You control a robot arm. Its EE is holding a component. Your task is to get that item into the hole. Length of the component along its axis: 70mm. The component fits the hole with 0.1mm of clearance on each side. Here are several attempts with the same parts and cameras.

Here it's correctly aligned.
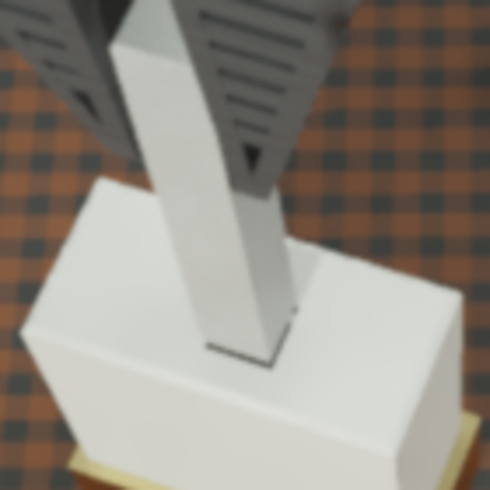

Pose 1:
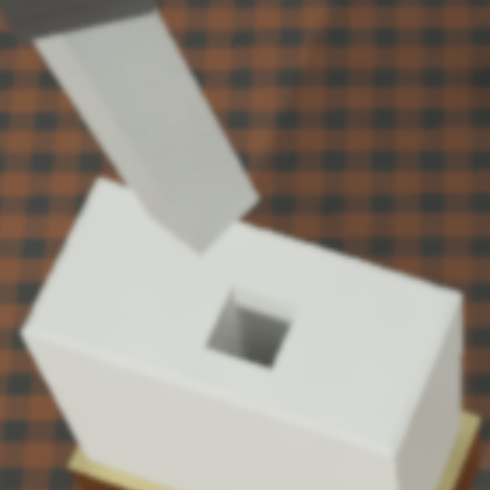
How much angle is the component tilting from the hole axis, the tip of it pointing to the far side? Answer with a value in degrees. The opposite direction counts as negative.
-7

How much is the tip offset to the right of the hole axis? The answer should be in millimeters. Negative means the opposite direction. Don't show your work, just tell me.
-2.3
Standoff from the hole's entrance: 31.3 mm
